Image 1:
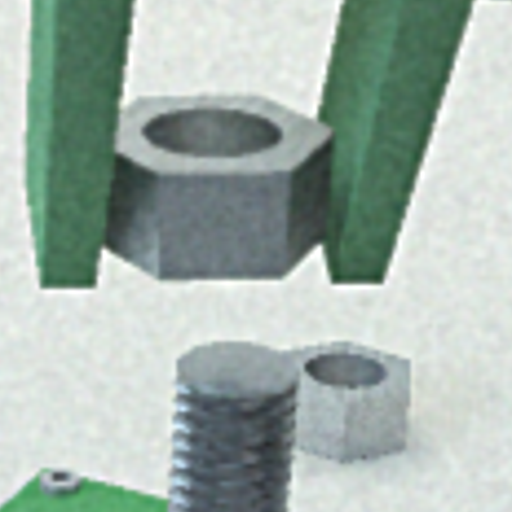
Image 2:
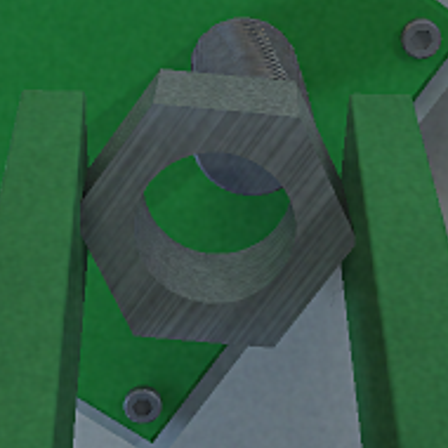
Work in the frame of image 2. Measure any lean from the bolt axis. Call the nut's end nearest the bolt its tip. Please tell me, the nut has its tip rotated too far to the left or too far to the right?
Too far to the right.
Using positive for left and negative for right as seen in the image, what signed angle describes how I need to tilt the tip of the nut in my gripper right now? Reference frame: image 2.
2°
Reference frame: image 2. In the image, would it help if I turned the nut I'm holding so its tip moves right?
No
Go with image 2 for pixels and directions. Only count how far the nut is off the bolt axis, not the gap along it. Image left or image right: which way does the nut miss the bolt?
Image left
